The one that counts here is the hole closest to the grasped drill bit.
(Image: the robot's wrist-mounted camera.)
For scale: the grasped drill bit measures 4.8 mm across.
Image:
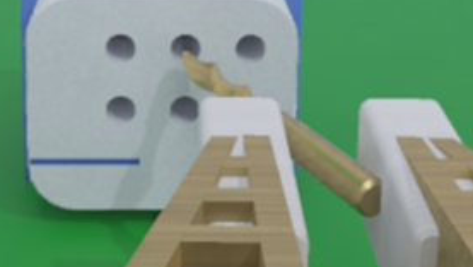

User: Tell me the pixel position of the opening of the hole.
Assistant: [185, 48]
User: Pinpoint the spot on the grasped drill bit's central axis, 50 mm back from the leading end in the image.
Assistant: [343, 176]
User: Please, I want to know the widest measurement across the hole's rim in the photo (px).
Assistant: 31 px
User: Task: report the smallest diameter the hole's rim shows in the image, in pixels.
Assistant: 29 px
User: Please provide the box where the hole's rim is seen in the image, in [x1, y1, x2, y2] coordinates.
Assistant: [170, 34, 201, 63]
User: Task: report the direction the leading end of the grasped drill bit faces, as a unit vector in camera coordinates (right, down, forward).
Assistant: [-0.39, -0.23, 0.89]
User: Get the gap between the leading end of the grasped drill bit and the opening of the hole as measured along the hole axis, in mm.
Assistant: 2.4 mm
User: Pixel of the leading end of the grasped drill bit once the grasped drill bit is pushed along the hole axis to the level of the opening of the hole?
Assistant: [190, 57]
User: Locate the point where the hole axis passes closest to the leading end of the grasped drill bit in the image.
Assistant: [186, 53]
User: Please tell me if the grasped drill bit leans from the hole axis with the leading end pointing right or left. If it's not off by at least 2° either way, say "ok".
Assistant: left
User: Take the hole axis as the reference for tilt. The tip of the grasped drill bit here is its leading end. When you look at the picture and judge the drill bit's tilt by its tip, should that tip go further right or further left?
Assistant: The tip should go further right.
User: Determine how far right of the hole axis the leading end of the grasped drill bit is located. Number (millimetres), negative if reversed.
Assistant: 0.7
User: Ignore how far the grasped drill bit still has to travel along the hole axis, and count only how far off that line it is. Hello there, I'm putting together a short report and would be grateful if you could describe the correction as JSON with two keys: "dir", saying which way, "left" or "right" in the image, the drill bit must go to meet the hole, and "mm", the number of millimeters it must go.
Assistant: {"dir": "left", "mm": 0.7}
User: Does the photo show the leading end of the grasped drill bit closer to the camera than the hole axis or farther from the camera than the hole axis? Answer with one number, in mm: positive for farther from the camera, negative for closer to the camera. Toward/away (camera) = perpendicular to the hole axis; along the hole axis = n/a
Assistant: 1.6
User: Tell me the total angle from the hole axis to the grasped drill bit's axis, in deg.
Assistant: 21°
